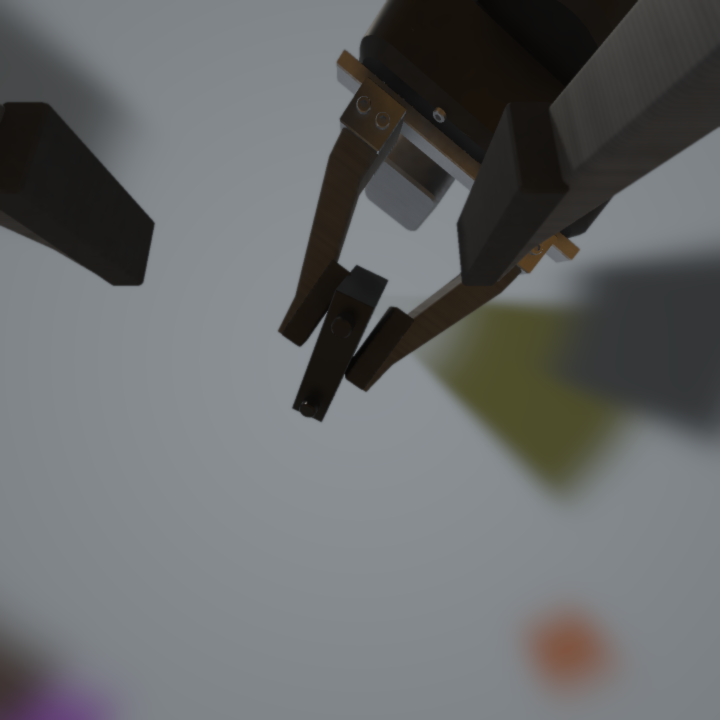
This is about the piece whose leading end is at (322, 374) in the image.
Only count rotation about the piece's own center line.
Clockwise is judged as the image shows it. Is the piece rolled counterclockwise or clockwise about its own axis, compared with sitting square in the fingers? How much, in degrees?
11.9° counterclockwise

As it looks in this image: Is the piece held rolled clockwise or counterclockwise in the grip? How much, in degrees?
11.9° counterclockwise

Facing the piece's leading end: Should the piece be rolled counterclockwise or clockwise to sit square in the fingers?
clockwise
